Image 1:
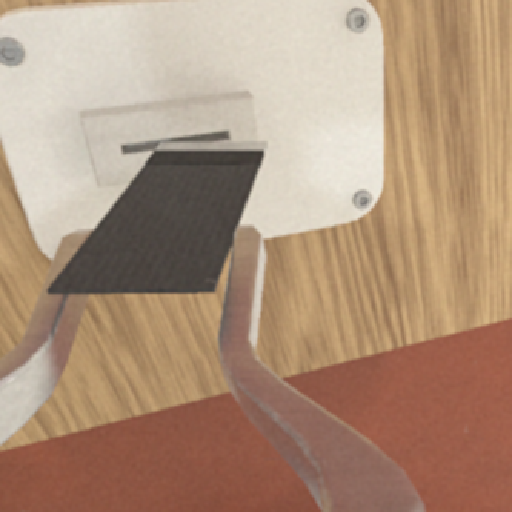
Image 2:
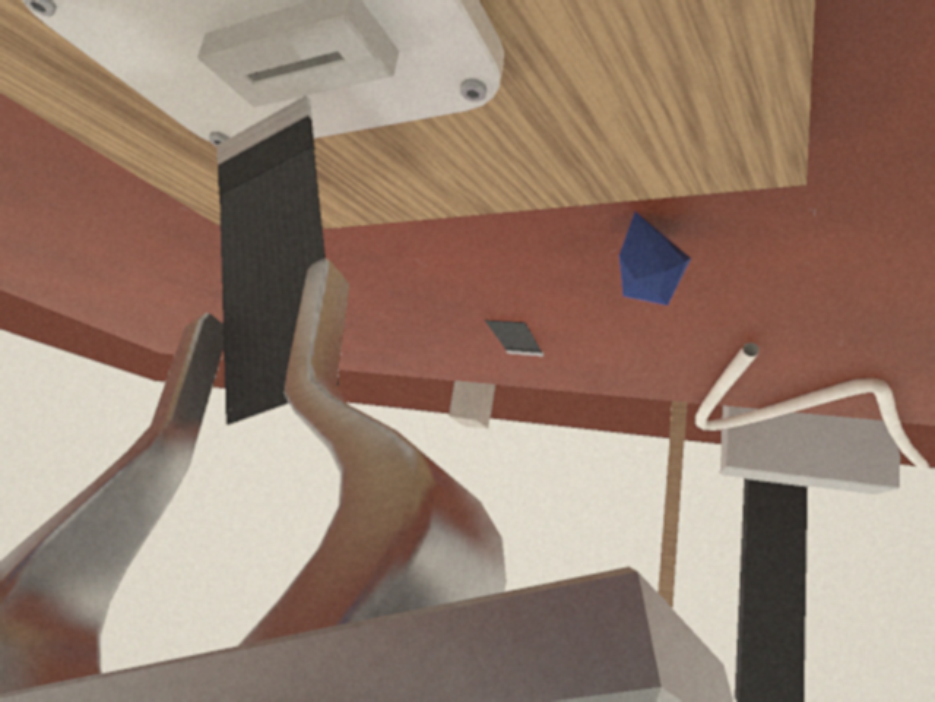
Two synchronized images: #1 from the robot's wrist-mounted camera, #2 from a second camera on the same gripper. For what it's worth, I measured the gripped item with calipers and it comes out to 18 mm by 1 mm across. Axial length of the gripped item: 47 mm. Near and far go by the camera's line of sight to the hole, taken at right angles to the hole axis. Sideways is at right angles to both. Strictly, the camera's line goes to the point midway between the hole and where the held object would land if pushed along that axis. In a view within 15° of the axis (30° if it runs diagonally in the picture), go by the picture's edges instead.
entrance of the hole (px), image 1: (177, 142)
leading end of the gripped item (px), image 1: (214, 144)
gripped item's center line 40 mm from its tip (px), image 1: (149, 258)
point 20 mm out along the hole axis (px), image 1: (194, 185)
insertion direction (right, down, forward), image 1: [-0.38, -0.51, 0.78]
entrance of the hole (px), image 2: (293, 68)
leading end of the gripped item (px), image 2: (262, 122)
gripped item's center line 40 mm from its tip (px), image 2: (277, 353)
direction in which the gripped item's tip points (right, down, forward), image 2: [-0.18, -0.91, 0.38]
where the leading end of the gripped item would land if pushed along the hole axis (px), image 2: (273, 81)
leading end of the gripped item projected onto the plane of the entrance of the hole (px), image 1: (206, 130)

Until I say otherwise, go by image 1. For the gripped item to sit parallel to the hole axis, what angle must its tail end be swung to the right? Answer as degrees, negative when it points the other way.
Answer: 20

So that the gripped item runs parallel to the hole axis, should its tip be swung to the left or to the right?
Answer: left

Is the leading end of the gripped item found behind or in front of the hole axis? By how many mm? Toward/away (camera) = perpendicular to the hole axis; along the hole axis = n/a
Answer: 0 mm

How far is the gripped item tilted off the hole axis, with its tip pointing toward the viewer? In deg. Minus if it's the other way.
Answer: -7

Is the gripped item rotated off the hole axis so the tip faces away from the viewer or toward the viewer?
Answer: away

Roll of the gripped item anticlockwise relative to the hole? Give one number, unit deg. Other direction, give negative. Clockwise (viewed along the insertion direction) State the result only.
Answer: -1
